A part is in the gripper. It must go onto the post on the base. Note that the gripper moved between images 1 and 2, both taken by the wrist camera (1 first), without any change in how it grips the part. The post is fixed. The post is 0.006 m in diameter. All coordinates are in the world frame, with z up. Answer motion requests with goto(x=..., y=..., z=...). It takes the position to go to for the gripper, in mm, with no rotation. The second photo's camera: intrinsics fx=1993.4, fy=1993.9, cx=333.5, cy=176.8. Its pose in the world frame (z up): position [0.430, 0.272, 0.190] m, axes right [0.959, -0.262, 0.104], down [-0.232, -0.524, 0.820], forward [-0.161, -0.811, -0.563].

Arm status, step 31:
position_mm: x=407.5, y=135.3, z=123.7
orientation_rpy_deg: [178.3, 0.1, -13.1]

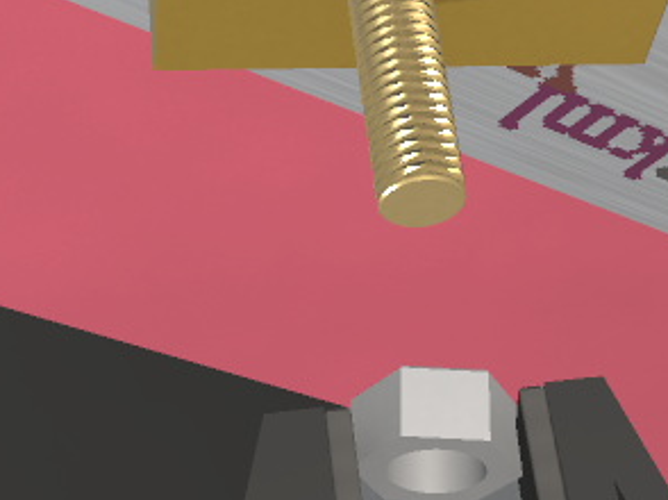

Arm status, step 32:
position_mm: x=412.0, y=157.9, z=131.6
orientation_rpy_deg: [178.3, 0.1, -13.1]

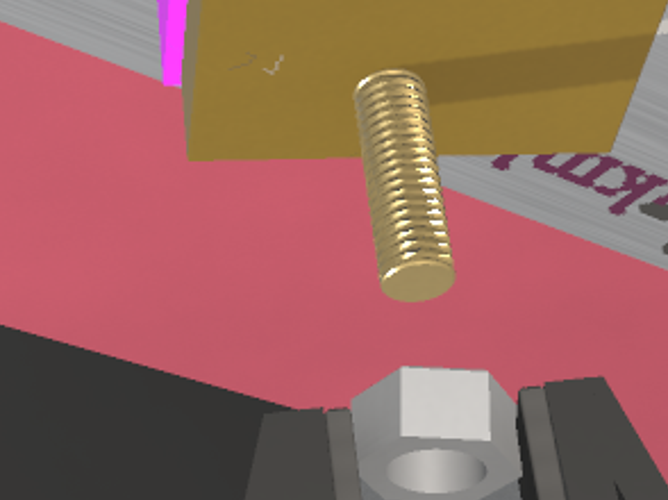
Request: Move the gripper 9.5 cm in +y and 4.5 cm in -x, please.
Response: goto(x=367.0, y=252.9, z=131.6)

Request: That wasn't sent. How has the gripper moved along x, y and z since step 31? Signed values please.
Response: x=4.5, y=22.6, z=7.9

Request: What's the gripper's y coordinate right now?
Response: 157.9
